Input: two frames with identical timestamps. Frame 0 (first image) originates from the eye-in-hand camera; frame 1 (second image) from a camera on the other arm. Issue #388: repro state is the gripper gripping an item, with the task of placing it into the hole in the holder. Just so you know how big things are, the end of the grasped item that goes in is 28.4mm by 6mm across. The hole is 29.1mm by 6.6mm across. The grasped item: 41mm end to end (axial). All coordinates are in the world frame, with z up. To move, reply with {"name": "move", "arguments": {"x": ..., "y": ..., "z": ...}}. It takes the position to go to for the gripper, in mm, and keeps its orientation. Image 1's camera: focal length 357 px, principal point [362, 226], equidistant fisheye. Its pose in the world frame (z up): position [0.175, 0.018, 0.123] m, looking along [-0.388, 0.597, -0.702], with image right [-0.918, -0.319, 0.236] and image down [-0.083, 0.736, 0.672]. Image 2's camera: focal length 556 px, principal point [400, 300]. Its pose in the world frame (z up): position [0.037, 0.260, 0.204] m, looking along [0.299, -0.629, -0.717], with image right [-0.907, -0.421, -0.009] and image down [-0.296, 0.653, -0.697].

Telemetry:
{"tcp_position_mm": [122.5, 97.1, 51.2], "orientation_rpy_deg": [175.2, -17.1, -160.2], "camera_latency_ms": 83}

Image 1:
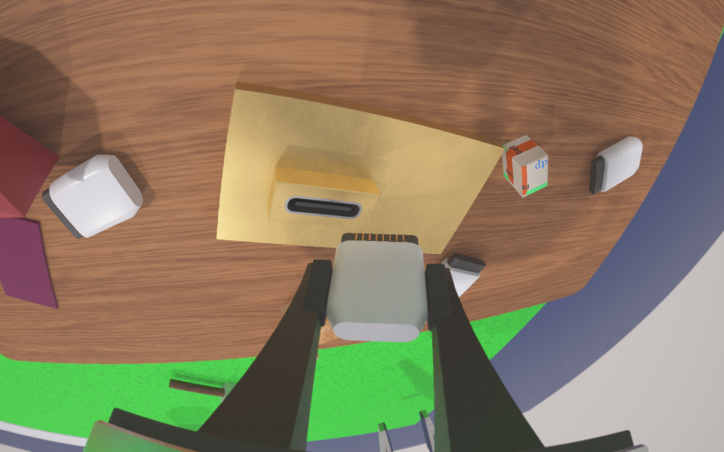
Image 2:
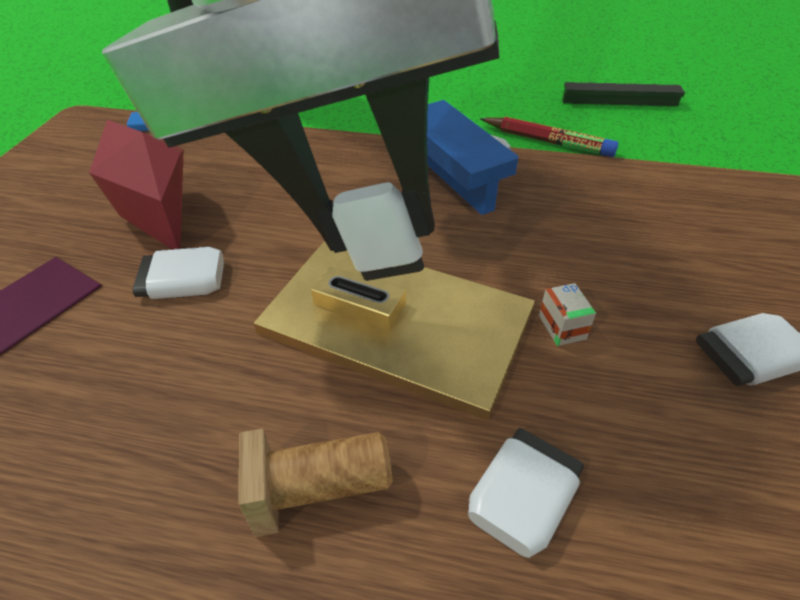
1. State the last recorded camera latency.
83 ms
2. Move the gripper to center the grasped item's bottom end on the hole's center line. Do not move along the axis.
{"name": "move", "arguments": {"x": 140.9, "y": 98.1, "z": 51.2}}
